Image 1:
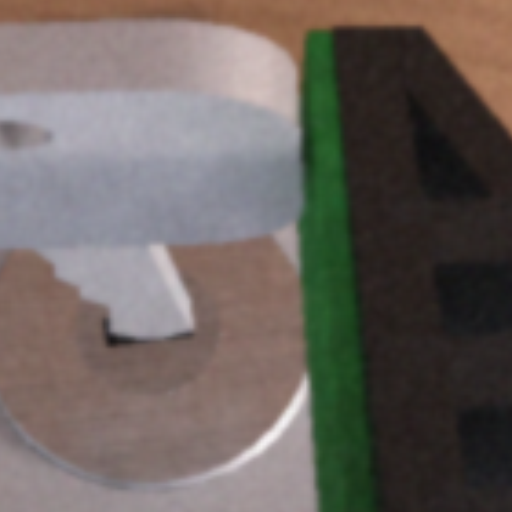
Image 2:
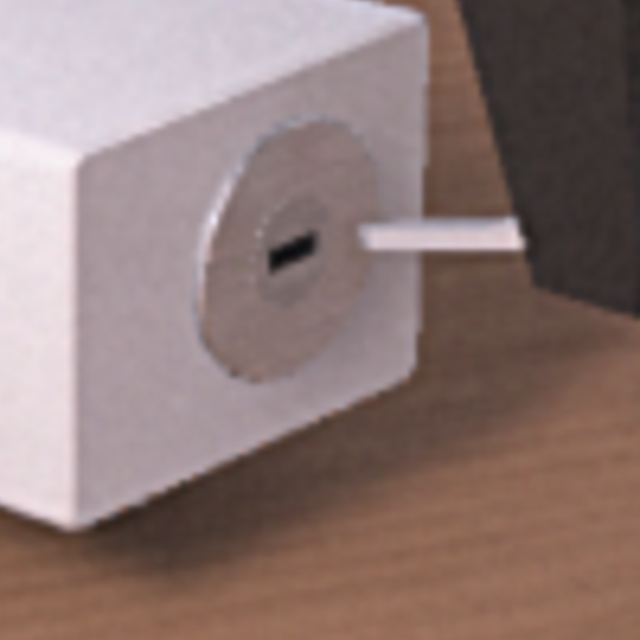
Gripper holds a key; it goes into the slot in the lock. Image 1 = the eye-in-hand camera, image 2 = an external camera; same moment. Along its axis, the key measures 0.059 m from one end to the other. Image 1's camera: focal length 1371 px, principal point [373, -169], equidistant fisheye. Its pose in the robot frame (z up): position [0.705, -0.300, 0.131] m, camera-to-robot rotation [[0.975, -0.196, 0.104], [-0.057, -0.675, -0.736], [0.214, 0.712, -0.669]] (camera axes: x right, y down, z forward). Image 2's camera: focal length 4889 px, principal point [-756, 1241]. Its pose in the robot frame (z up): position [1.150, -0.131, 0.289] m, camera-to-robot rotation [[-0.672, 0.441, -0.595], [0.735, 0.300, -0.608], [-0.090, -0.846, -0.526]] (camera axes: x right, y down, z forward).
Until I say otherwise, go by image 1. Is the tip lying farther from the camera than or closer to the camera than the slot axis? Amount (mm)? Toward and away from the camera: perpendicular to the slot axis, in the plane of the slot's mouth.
closer, 4.4 mm
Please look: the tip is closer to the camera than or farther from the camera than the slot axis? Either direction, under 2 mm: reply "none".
closer
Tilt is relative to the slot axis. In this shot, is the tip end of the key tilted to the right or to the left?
It's tilted to the right.
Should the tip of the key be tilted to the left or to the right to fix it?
The tip should be tilted to the left.
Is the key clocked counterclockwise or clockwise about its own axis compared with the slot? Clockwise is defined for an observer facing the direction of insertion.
clockwise
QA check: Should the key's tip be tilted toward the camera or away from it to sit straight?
The tip should be tilted 12° toward the camera.
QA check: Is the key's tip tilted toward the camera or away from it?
The tip is tilted 12° away from the camera.
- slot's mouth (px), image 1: [147, 328]
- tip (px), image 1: [150, 324]
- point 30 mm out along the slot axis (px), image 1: [131, 161]
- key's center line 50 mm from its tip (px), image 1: [27, 131]
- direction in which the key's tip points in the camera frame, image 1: [-0.03, 0.52, 0.85]
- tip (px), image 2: [365, 236]
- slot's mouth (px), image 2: [292, 251]
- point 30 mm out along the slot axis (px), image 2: [503, 313]
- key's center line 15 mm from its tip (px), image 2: [480, 233]
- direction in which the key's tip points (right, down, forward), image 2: [-0.67, -0.13, 0.73]
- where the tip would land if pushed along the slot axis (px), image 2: [292, 215]
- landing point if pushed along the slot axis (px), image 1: [155, 371]
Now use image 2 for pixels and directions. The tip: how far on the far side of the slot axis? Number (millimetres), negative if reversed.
-2.1
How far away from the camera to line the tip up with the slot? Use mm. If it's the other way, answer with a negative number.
2.1
